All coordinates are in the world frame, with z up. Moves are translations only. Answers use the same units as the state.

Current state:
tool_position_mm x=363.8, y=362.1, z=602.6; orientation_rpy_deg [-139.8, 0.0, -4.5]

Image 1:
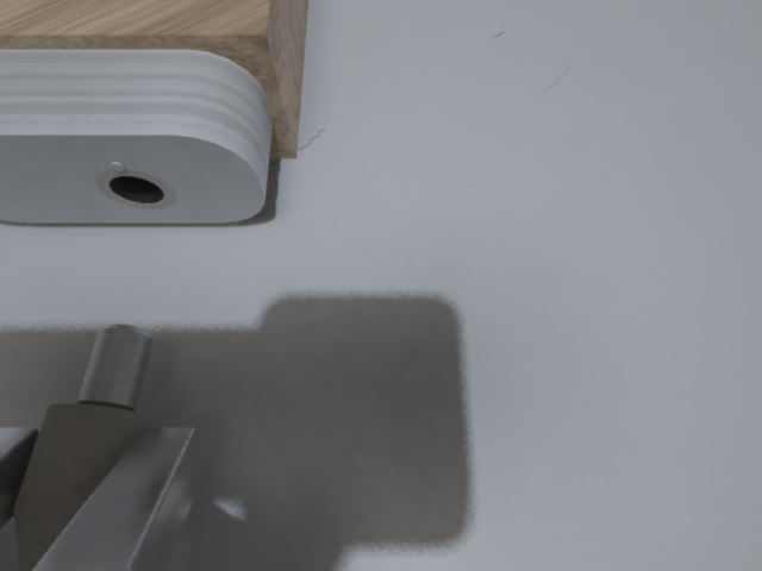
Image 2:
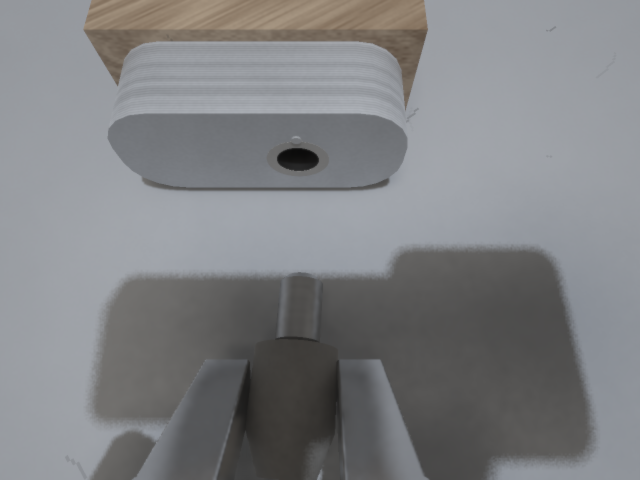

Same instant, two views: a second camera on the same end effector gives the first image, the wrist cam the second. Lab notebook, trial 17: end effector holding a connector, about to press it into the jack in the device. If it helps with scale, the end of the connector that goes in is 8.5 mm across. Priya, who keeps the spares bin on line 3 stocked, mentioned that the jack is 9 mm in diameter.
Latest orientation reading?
[-139.8, 0.0, -4.5]
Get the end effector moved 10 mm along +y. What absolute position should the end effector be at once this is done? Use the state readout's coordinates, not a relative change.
x=363.8, y=372.1, z=602.6
